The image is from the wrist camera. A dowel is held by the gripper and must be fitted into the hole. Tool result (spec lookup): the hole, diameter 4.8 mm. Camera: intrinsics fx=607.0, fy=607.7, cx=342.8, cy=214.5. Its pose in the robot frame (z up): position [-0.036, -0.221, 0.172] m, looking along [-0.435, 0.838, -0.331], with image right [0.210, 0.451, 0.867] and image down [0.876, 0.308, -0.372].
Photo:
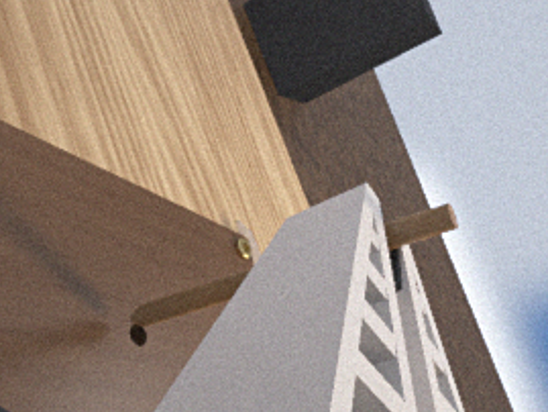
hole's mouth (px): (138, 334)
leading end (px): (133, 319)
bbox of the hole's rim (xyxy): [129, 323, 146, 346]
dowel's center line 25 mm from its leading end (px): (237, 285)
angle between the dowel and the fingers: 87°
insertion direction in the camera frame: [-0.87, 0.37, 0.33]
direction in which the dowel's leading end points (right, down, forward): [-0.88, 0.31, 0.35]
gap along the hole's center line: 3.8 mm
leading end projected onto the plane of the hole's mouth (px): (119, 325)
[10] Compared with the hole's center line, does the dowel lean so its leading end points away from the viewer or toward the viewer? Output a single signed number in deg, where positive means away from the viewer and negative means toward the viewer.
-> 1
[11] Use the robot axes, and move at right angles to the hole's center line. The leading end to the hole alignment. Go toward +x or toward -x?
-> +x
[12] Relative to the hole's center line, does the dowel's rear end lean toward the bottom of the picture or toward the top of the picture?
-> down
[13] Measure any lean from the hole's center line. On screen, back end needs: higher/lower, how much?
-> Higher, 4°
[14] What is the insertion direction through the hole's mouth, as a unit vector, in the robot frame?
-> [0.00, 0.00, -1.00]
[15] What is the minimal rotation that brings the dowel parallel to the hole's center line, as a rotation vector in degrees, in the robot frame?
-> [1, -4, 0]
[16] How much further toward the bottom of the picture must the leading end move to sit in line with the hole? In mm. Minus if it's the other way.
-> 3.3
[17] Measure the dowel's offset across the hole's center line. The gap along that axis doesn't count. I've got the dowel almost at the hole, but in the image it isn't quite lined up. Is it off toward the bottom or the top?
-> top
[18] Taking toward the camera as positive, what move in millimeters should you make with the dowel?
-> -4.2 mm
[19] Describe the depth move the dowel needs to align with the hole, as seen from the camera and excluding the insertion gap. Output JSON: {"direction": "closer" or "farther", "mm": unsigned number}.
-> {"direction": "farther", "mm": 4.2}
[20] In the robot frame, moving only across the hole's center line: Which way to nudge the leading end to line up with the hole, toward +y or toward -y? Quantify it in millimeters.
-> 5.2 mm +y
